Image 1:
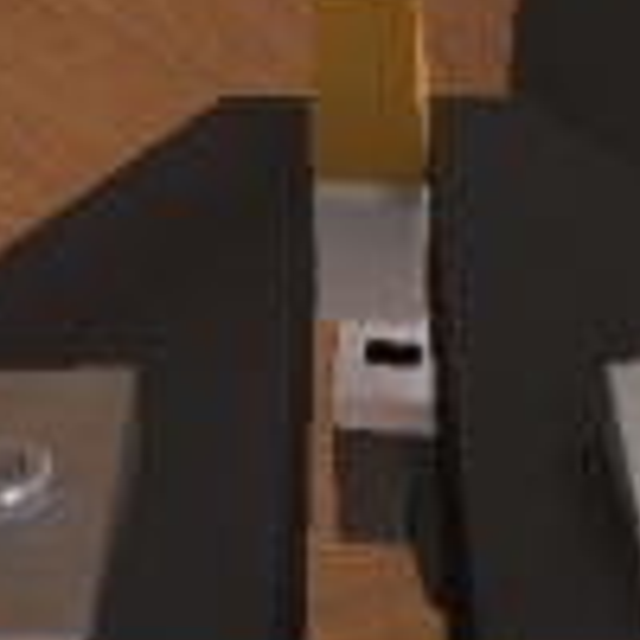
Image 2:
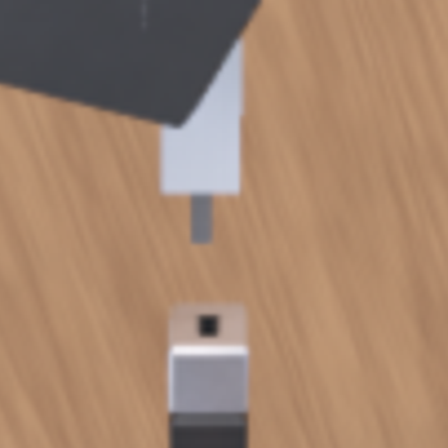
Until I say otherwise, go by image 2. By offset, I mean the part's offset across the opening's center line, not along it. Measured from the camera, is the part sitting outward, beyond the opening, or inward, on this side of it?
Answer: Outward

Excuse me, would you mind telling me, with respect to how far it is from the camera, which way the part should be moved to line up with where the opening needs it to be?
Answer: Nearer the camera

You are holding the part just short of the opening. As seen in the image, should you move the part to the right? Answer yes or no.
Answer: Yes
